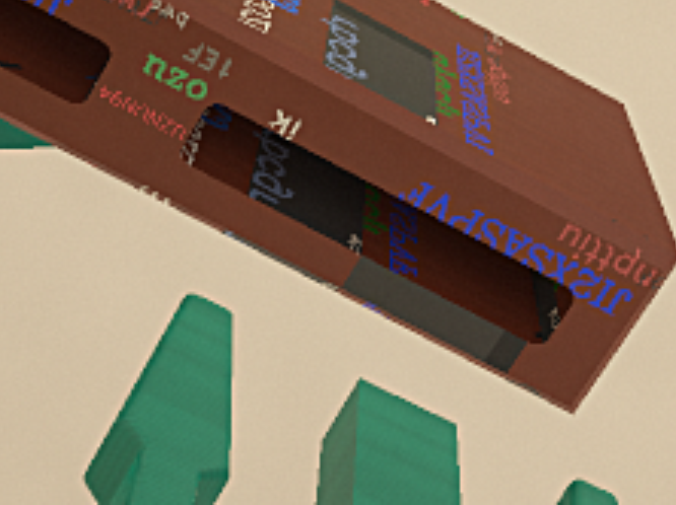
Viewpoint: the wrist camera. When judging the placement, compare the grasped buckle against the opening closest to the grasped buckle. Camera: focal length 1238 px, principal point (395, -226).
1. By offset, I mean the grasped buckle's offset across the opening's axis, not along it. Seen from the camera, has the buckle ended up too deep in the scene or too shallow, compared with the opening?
Too shallow
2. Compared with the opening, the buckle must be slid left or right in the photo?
Left
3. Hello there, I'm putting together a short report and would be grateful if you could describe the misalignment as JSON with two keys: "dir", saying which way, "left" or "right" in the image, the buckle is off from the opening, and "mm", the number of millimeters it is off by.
{"dir": "right", "mm": 1.1}
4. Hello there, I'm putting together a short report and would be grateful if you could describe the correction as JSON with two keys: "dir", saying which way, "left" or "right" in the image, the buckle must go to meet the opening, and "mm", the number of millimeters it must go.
{"dir": "left", "mm": 1.1}
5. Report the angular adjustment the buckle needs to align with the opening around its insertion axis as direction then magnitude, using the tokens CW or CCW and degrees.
CW 2
